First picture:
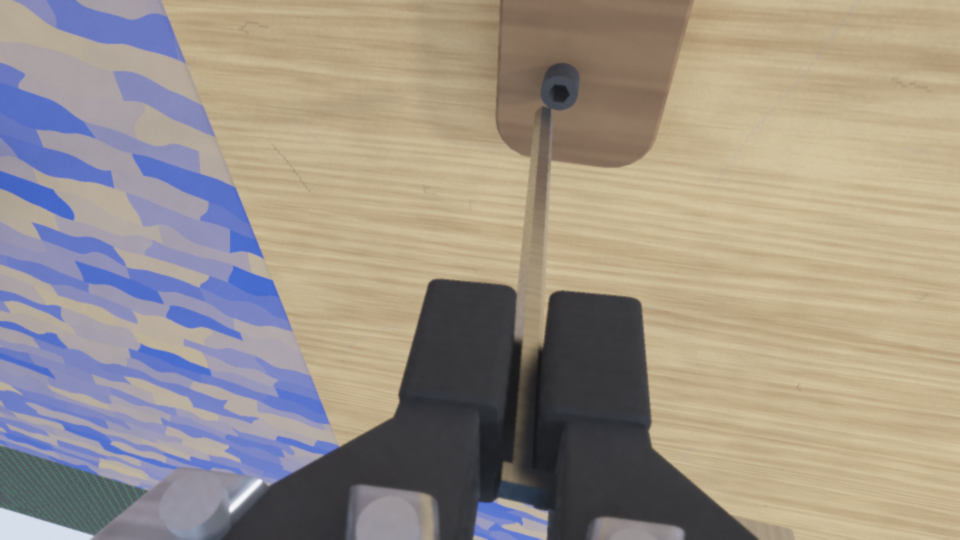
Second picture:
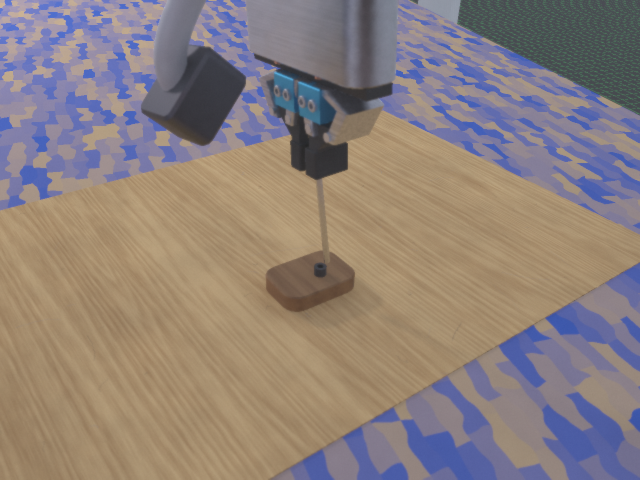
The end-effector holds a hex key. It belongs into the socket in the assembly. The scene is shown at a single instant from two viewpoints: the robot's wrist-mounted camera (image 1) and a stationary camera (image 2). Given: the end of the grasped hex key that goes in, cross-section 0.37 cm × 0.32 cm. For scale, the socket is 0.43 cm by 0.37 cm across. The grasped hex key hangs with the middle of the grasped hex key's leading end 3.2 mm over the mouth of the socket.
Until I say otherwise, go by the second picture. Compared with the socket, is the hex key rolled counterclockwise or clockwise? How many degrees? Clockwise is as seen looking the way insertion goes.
Clockwise, 12 deg
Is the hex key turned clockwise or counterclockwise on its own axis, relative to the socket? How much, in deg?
Clockwise, 12 deg
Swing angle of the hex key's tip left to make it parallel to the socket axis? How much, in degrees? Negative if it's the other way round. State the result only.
7
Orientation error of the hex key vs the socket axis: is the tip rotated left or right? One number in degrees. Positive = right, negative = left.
7
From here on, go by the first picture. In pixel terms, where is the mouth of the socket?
[558, 93]
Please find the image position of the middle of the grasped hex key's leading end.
[544, 114]
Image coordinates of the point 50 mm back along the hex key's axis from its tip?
[531, 286]
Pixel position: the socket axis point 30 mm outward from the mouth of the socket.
[538, 188]
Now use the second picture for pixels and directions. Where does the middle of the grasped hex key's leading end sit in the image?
[327, 262]
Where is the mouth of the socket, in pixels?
[320, 266]
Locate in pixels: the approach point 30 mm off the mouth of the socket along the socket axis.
[322, 221]
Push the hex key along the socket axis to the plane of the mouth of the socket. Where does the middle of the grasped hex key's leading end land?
[326, 266]
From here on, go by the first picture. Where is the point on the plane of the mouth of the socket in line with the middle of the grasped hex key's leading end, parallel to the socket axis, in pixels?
[546, 105]
